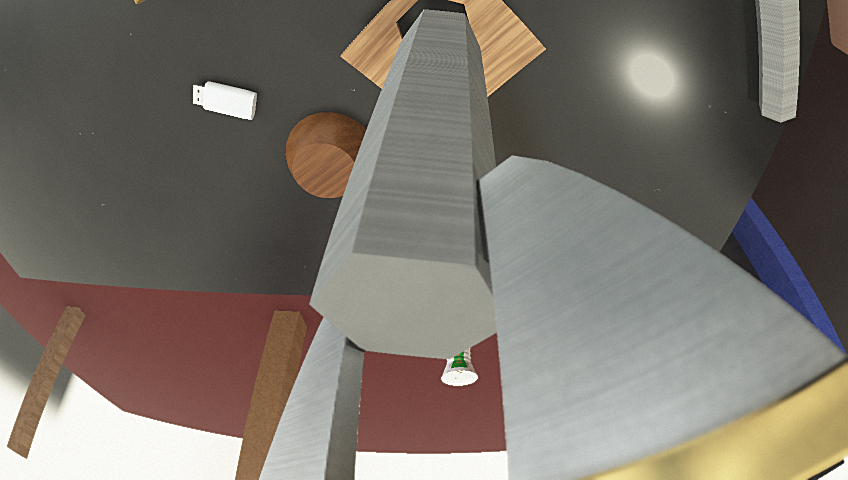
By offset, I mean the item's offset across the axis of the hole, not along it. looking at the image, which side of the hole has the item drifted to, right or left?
right
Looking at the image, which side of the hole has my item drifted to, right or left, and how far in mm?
Right, 2.1 mm
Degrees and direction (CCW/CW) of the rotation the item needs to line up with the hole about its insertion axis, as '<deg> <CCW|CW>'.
9 CW
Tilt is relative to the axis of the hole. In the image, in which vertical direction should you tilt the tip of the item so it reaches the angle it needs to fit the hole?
Down
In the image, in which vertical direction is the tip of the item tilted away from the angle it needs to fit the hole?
Up
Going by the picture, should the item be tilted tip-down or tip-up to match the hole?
tip-down
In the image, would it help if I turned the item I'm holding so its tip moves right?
No
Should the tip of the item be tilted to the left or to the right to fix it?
The tip should be tilted to the left.
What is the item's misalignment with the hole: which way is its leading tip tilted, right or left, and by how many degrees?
Right, 3 degrees
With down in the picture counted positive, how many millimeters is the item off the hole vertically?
-1.0 mm
